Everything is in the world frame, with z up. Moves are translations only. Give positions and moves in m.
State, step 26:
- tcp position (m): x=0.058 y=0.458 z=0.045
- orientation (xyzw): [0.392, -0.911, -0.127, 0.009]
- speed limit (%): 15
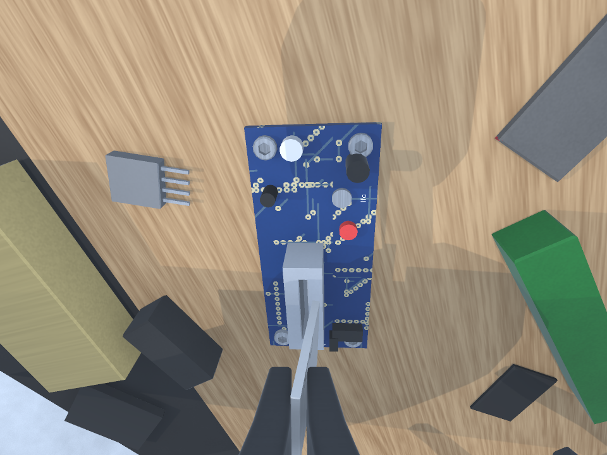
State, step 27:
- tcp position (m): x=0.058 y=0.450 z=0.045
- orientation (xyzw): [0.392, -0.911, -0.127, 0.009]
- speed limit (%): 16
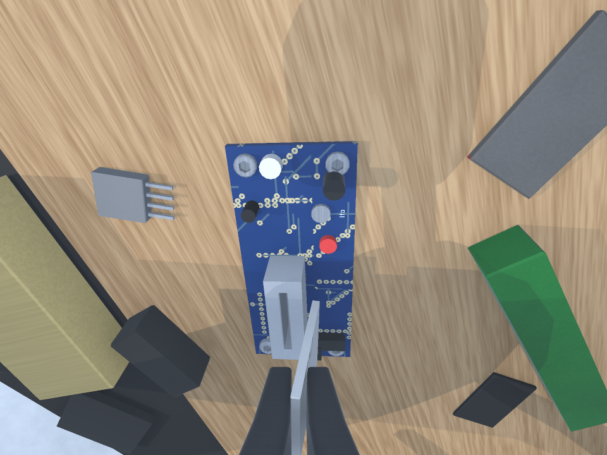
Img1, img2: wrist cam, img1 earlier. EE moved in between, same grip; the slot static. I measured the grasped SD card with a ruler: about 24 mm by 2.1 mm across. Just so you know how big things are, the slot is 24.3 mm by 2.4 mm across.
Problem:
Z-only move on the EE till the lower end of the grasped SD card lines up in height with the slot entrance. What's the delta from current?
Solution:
x=0.000 y=0.000 z=-0.005
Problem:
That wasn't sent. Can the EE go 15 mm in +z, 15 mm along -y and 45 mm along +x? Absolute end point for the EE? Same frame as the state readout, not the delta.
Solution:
x=0.103 y=0.435 z=0.060
